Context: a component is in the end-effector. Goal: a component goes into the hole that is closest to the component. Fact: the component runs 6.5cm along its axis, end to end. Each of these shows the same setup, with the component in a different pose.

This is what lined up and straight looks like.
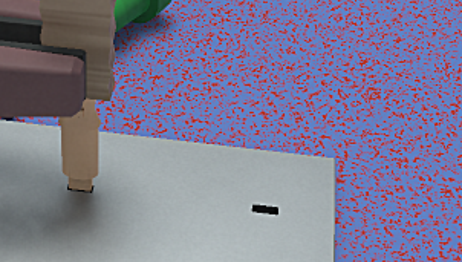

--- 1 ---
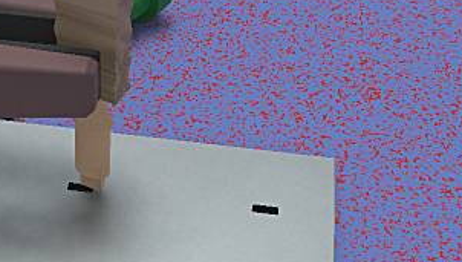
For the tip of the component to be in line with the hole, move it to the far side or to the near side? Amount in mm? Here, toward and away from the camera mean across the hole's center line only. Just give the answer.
far side, 0.6 mm

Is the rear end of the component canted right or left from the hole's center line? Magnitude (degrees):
right, 0.3°

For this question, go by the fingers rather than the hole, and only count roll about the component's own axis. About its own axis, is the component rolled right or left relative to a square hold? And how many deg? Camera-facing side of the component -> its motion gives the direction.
left, 18.8°

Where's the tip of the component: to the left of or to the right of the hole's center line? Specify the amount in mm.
right, 3.0 mm

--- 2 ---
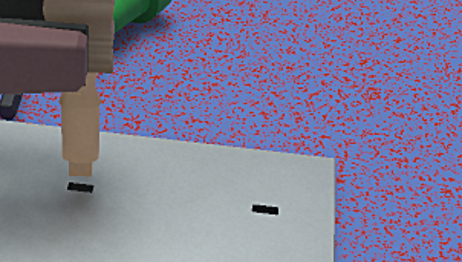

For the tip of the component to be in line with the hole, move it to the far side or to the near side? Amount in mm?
near side, 1.3 mm

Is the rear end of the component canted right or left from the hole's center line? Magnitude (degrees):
right, 0.3°

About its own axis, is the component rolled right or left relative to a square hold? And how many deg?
right, 1.1°

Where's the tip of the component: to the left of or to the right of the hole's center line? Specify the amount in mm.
right, 0.1 mm

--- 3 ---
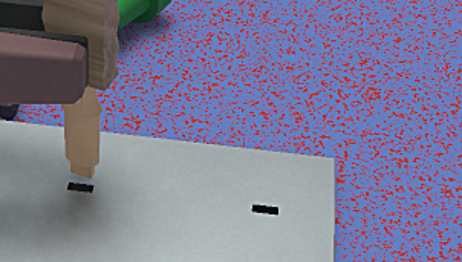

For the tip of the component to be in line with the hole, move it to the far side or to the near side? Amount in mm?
near side, 2.6 mm

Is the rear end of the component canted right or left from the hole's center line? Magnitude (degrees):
0.0°

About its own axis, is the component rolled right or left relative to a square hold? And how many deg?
left, 17.2°

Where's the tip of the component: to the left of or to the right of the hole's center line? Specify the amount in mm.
right, 0.5 mm
